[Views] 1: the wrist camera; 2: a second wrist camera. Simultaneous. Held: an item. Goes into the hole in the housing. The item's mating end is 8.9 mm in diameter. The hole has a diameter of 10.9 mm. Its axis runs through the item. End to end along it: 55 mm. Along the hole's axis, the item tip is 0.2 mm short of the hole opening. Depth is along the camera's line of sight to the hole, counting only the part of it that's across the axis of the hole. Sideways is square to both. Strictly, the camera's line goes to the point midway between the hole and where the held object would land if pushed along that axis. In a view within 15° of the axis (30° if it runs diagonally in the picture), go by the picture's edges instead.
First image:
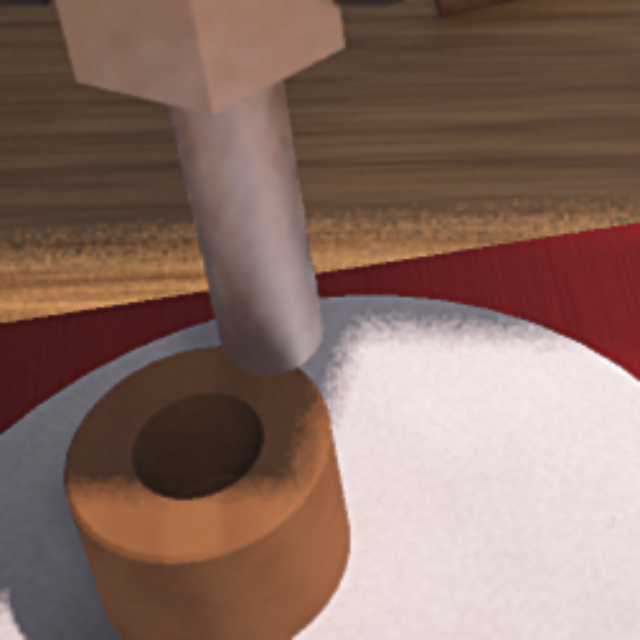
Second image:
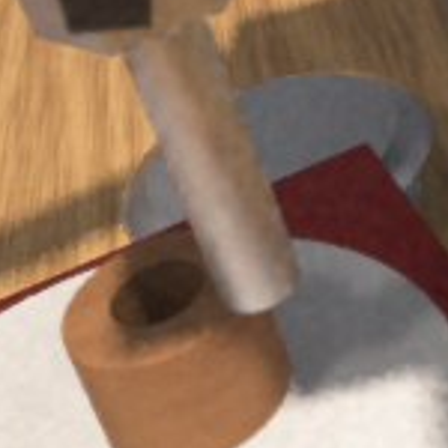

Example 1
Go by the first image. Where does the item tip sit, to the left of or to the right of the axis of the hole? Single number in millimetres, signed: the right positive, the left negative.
8
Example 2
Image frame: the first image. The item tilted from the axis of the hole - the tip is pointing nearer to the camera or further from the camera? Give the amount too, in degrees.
1 degree further
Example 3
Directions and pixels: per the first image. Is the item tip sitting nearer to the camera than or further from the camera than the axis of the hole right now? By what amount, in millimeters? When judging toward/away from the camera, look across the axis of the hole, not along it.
9 mm further
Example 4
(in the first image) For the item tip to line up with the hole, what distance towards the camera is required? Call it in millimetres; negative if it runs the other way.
9
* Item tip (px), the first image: (272, 335)
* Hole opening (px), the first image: (198, 445)
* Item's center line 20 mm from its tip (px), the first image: (241, 173)
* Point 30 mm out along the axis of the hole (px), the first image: (130, 184)
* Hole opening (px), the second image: (157, 292)
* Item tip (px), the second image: (261, 282)
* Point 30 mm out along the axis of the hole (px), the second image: (63, 62)
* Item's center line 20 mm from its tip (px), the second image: (202, 132)
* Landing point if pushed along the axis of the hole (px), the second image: (261, 284)
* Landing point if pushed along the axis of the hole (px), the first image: (272, 337)
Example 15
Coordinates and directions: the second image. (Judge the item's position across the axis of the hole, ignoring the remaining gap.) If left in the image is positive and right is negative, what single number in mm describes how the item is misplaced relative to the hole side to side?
-11 mm
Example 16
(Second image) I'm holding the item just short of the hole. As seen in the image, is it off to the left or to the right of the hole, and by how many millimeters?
To the right, 11 mm
